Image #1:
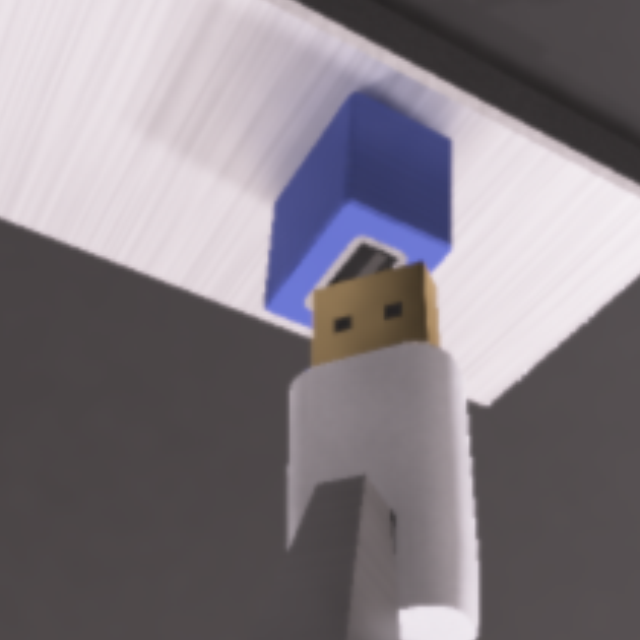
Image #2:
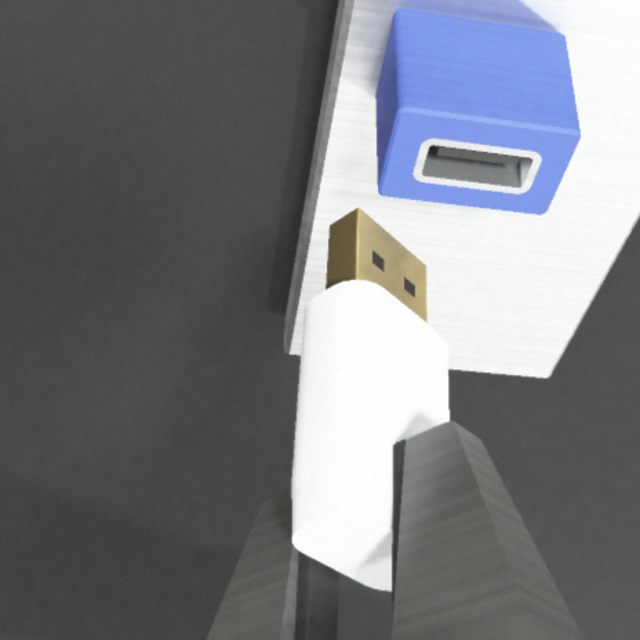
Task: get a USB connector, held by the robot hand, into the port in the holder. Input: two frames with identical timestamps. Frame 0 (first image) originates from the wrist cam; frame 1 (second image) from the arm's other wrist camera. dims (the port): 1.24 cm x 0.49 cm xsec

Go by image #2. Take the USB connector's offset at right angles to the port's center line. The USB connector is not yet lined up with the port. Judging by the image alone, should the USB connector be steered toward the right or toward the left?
Toward the right
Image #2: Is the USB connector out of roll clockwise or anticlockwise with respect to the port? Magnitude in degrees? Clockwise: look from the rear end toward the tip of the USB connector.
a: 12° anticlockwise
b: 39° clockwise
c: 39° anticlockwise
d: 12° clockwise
b
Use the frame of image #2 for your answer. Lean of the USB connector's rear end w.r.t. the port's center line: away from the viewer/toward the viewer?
Toward
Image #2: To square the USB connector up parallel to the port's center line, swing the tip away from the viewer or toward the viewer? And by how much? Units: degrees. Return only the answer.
Toward, 3°
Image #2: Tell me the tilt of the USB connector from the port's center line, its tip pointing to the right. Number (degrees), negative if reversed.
+2
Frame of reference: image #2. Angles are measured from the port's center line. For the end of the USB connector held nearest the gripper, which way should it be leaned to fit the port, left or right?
right
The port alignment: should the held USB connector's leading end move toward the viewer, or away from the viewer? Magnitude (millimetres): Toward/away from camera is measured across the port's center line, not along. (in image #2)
Toward, 0.3 mm
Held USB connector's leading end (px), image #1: (374, 288)
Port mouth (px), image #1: (354, 281)
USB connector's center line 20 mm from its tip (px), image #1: (378, 451)
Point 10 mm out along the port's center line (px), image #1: (350, 351)
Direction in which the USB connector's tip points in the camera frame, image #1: [-0.04, -0.87, 0.49]
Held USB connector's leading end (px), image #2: (379, 245)
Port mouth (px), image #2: (476, 166)
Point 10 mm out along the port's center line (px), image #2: (482, 231)
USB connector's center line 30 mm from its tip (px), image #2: (373, 471)
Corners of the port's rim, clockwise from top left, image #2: (429, 144), (534, 157), (521, 188), (420, 175)
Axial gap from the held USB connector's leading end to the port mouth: 10.7 mm
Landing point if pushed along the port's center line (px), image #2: (377, 175)
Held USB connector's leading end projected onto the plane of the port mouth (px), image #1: (378, 209)
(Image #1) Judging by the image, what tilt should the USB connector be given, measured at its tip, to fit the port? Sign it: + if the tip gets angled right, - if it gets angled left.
3°
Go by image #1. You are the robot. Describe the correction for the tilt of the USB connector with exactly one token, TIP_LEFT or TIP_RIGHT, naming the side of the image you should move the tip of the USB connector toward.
TIP_RIGHT
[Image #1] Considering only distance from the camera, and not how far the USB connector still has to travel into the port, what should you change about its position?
Move it farther from the camera
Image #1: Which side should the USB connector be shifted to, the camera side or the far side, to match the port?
The far side, 11.4 mm.
